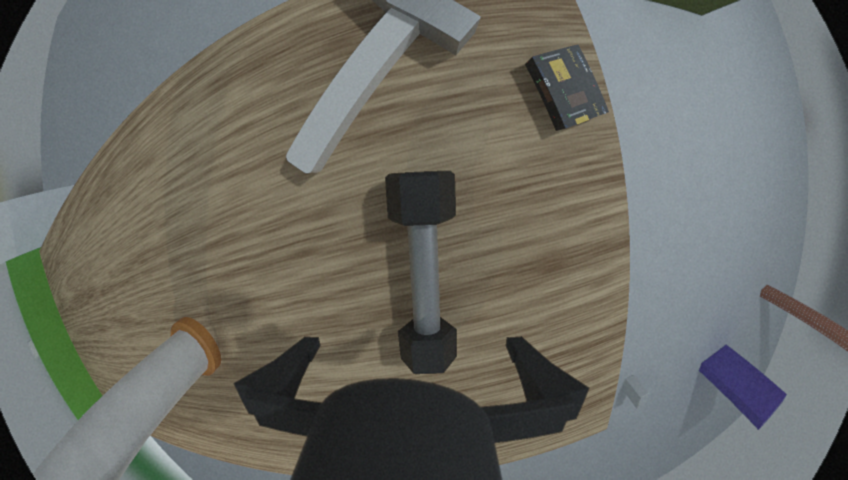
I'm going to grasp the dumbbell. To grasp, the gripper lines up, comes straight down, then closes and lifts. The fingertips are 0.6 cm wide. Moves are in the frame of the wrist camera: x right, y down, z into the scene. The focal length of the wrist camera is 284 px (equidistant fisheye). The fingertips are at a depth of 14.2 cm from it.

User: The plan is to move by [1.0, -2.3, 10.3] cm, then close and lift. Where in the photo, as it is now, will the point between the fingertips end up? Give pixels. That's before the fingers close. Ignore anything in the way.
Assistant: [427, 276]

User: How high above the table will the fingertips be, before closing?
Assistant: 2.0 cm

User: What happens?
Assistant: It's held firmly, and lifts cleanly.

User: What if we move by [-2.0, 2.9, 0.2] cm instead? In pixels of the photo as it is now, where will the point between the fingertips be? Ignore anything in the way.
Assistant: [377, 388]

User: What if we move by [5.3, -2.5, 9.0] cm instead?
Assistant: [479, 275]

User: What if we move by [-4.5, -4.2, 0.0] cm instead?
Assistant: [323, 264]

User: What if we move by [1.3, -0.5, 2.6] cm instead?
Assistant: [433, 321]
